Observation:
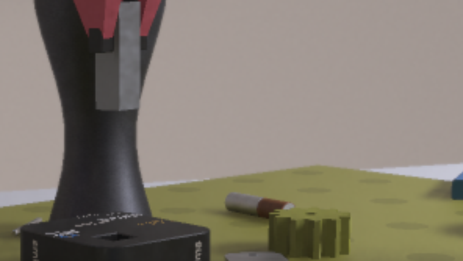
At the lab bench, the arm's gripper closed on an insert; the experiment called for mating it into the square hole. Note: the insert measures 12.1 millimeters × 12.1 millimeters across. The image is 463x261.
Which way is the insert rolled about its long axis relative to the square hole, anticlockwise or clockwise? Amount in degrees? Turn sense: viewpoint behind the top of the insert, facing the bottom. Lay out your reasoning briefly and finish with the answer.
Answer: Across its bottom, its midline runs from (106, 108) to (130, 109)
Matched to the square hole, that would run from (108, 108) to (128, 109)
So it's rolled about 9° anticlockwise
Answer: Anticlockwise, 9 degrees
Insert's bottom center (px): (118, 108)
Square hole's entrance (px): (115, 236)
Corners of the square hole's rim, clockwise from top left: (93, 236), (117, 232), (137, 236), (113, 240)
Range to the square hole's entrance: 46.8 cm
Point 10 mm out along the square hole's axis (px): (115, 211)
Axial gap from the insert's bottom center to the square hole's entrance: 50.7 mm
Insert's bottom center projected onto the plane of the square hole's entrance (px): (118, 237)
